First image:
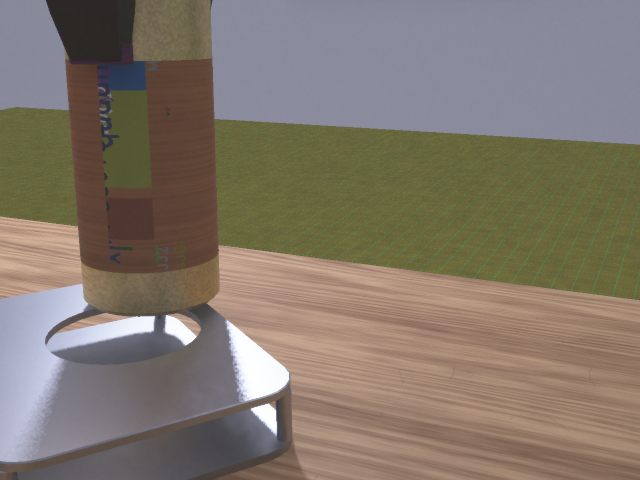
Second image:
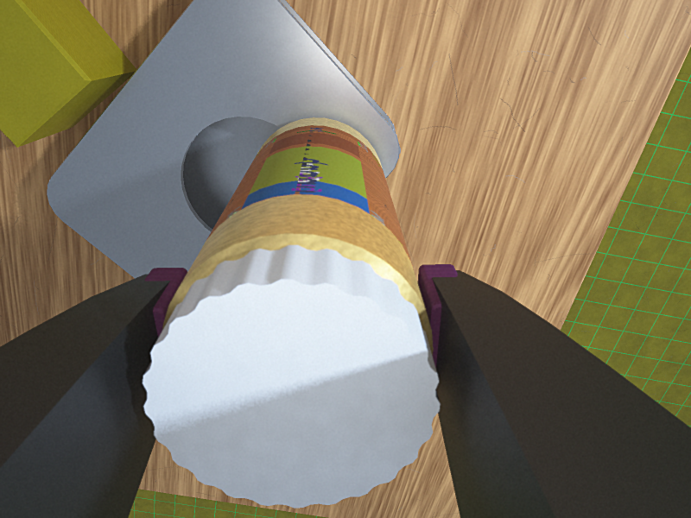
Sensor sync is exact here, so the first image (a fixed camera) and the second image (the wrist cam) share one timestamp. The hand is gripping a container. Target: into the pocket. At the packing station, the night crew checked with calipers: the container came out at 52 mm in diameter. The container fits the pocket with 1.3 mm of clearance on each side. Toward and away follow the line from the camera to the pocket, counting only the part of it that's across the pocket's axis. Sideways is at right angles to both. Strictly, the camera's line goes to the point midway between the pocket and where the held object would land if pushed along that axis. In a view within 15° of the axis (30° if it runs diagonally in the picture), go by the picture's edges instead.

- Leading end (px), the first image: (153, 295)
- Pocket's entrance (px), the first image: (124, 331)
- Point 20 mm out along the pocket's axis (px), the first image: (119, 278)
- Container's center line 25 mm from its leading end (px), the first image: (149, 233)
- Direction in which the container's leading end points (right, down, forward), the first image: [0.00, 0.97, 0.25]
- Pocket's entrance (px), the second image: (248, 185)
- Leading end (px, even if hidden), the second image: (318, 183)
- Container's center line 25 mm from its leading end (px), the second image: (315, 205)
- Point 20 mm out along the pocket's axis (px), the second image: (236, 202)
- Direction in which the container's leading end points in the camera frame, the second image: [-0.02, -0.44, 0.90]
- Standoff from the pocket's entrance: 3 mm
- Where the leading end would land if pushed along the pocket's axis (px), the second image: (318, 181)
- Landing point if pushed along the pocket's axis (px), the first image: (153, 301)
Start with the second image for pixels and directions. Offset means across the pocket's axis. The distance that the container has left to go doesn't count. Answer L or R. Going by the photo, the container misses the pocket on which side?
R
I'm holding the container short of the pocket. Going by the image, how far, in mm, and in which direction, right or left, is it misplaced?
24 mm, right
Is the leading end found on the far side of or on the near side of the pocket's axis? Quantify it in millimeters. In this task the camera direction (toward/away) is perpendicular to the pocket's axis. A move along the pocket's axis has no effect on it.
15 mm to the near side
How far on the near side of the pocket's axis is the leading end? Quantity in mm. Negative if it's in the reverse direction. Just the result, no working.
15
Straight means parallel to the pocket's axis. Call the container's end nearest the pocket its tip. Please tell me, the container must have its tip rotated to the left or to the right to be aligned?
To the right.
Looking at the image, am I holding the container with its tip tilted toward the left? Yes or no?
Yes
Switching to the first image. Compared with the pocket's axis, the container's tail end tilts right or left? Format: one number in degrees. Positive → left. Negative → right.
-1
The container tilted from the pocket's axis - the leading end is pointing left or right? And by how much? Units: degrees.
1° left
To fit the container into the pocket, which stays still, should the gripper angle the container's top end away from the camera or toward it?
Angle the top end 2 degrees toward the camera.
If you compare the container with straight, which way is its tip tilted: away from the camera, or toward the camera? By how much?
Toward the camera, 2 degrees
